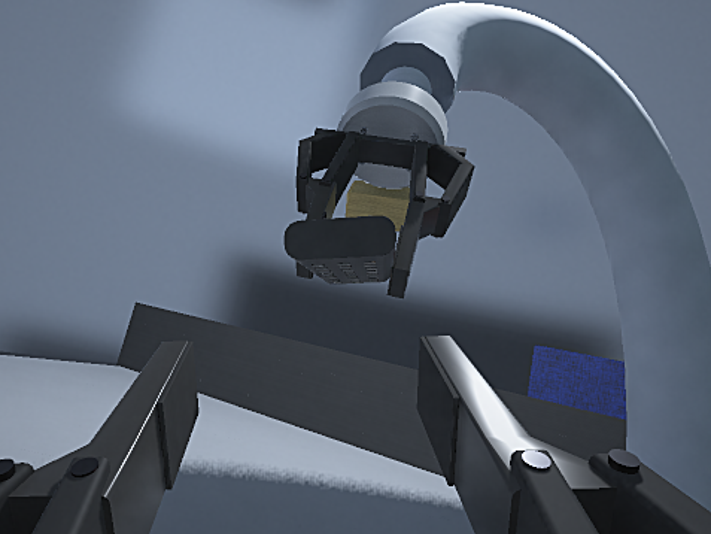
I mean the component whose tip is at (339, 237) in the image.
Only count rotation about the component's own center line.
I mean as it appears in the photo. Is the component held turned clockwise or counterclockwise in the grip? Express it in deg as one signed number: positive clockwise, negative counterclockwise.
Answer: -15

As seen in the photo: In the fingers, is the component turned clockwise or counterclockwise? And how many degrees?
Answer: counterclockwise, 15°

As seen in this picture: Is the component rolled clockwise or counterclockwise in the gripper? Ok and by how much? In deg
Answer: counterclockwise, 15°
